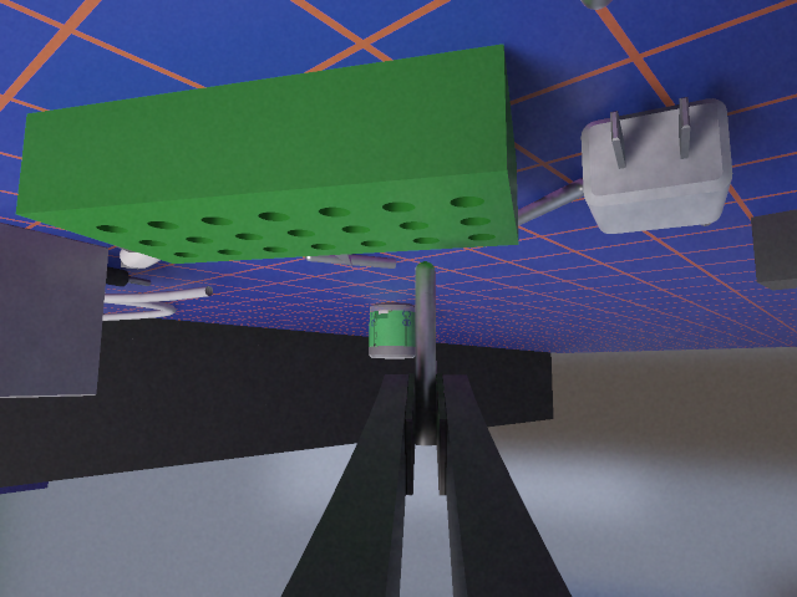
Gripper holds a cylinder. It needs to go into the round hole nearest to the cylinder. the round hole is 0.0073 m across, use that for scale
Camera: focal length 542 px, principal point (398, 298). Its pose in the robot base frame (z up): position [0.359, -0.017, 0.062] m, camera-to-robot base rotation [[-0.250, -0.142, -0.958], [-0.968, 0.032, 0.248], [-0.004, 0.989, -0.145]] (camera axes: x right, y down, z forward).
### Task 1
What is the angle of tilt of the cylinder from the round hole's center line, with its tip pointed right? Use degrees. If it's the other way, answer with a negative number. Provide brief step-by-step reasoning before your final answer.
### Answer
Tip at (425, 261)
30 mm back along its center line: (425, 375)
If it were straight, that would be at (425, 375)
The difference has a component of 0.0 px right
At about 3.87 px/mm, that's 0.0 / 3.87 = 0.0 mm
Its rear end leans asin(0.0 / 30) = 0° that way
So: 0
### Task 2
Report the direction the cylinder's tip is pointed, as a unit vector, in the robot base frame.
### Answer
[0.00, 0.00, -1.00]
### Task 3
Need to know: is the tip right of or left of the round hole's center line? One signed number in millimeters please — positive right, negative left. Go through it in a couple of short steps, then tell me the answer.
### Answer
Tip at (425, 261), round hole at (426, 240)
Gap along the axis ≈ 6.4 mm
Pushed straight in, it lands at (425, 238)
Its miss has a component of 1.0 px left
Scale that way ≈ 3.7 px/mm
Offset = 1.0 / 3.7 = 0.3 mm
So: -0.3
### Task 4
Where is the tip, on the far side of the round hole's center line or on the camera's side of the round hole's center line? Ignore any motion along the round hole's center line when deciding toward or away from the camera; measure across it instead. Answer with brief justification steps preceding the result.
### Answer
Tip at (425, 261), round hole at (426, 240)
Gap along the axis ≈ 6.4 mm
Pushed straight in, it lands at (425, 238)
Its miss has a component of 2.4 px towards the camera
Scale that way ≈ 0.93 px/mm
Offset = 2.4 / 0.93 = 2.6 mm
So: camera's side
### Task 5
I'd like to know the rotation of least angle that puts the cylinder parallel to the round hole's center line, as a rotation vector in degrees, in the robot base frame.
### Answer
[0, 0, 0]
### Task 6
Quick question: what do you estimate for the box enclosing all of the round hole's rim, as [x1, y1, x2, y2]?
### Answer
[412, 237, 439, 243]
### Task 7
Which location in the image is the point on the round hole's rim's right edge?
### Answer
(439, 240)
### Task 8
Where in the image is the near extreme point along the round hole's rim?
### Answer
(426, 237)
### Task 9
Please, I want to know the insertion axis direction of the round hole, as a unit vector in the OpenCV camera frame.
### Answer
[0.00, -0.99, 0.15]
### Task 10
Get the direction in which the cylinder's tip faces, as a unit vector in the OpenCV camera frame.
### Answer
[0.00, -0.99, 0.15]
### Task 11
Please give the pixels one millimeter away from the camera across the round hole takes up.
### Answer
0.9
